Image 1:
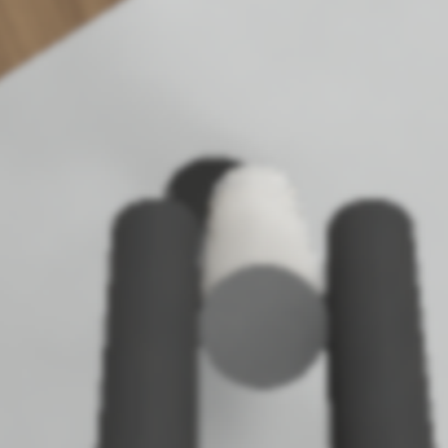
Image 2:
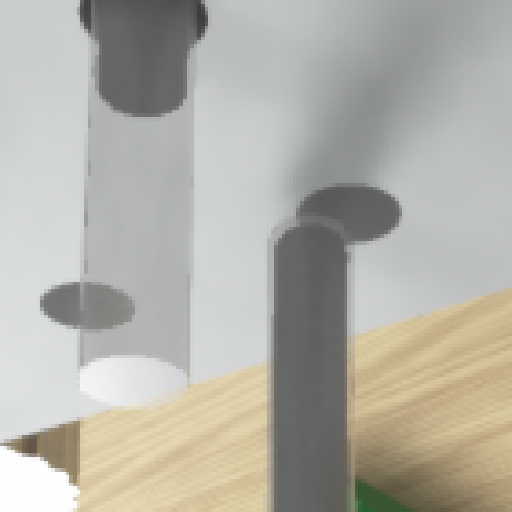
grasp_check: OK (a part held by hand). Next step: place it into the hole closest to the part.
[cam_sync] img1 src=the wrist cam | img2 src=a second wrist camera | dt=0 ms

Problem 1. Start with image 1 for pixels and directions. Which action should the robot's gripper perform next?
Move the part 3.8 mm to the left. Then slide it straight in.
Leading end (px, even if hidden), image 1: (255, 208)
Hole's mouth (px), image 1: (214, 209)
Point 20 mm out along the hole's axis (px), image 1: (211, 241)
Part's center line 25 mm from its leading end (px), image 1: (258, 249)
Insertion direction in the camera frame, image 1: [0.00, -0.15, 0.99]
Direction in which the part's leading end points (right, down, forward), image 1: [0.00, -0.15, 0.99]
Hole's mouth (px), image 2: (348, 215)
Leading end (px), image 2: (309, 236)
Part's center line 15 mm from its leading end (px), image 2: (310, 377)
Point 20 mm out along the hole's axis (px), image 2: (350, 405)
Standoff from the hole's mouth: 2.0 mm
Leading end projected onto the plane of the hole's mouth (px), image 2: (309, 217)
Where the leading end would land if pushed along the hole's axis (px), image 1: (255, 205)
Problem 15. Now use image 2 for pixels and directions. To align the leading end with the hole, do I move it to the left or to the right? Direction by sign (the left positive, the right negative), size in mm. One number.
-3.8
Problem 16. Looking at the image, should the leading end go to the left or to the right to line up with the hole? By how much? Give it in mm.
3.8 mm right
